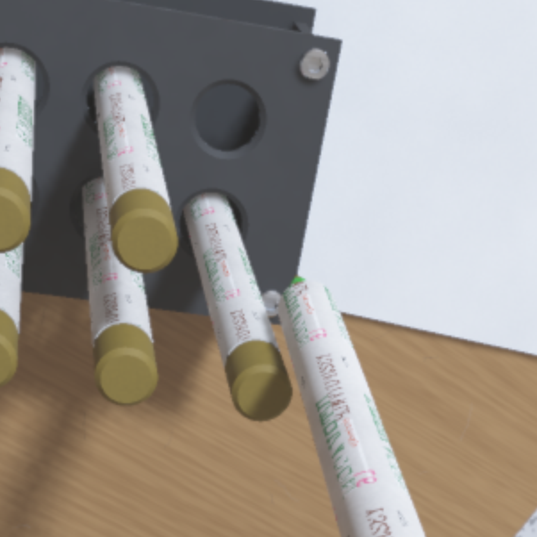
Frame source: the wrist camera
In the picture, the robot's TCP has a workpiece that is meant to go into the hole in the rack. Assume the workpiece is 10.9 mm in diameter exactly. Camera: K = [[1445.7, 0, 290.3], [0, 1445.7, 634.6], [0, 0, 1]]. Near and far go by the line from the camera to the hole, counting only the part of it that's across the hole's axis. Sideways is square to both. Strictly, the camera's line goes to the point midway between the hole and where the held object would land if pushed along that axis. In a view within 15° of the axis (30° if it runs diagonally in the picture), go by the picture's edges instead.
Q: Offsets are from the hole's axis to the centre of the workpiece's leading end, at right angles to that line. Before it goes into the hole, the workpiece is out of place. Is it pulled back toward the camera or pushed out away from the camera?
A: Pushed out

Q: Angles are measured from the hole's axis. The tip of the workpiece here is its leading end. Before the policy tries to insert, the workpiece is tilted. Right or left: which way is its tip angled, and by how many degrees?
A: Right, 2 degrees
